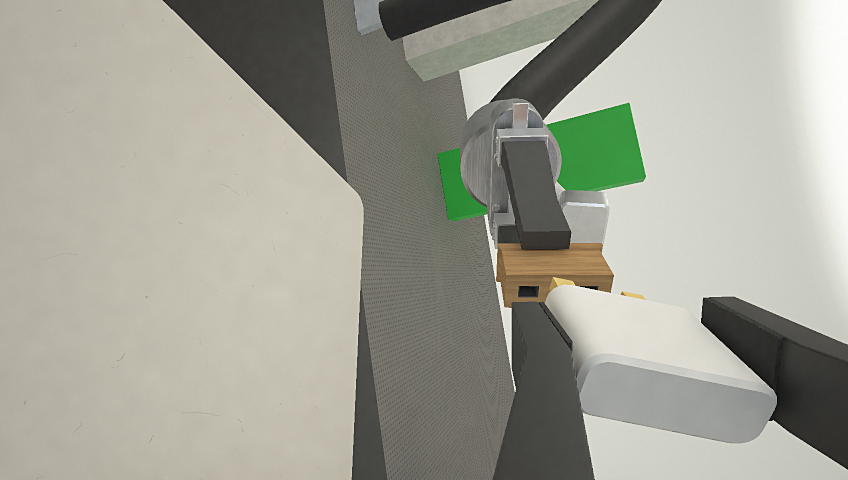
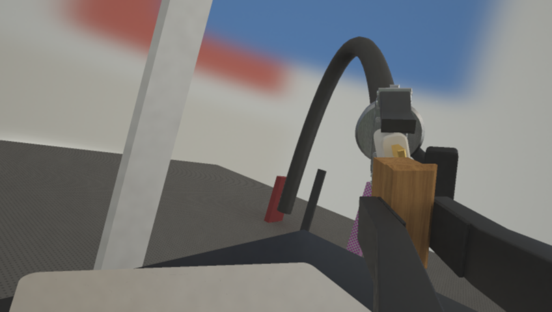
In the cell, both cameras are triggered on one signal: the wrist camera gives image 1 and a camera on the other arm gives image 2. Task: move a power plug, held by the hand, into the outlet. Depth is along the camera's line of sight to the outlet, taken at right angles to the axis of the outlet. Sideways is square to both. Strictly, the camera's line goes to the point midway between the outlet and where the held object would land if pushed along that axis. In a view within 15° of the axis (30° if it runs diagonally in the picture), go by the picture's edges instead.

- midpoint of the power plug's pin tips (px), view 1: [594, 291]
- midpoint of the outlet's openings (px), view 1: [557, 291]
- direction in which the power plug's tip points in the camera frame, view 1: [0.06, -0.32, 0.94]
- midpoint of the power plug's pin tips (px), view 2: [405, 175]
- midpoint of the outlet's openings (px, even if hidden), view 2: [387, 199]
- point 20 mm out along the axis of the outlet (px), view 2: [374, 186]
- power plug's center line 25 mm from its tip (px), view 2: [395, 164]
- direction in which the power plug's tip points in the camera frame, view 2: [-0.20, 0.20, -0.96]
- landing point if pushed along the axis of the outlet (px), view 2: [427, 188]
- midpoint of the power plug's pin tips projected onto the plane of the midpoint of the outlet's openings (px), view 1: [576, 252]

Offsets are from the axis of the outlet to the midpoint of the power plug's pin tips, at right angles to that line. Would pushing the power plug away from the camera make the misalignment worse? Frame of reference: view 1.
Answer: No

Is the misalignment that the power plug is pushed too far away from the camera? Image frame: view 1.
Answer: No

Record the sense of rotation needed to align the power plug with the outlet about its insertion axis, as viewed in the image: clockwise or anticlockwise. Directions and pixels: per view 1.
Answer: anticlockwise

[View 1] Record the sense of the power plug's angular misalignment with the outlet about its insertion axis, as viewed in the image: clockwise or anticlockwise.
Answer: clockwise

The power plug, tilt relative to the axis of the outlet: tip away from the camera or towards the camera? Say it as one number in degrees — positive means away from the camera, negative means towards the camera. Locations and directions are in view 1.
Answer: 8

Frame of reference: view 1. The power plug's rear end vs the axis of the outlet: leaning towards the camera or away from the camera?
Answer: towards

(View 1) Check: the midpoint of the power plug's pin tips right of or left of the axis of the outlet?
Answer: right

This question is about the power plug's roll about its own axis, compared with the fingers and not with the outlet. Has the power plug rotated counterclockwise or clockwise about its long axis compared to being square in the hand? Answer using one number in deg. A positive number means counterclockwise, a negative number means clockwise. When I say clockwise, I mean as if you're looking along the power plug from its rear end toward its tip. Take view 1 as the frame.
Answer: -13

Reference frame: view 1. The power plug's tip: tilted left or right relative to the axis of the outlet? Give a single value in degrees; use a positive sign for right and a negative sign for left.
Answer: -5

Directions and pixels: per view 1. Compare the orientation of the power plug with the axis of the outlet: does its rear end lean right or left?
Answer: right

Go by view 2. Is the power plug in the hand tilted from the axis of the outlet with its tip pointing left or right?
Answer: left

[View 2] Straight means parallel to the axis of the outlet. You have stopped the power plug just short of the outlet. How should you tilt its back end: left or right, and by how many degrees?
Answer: Left, 9°
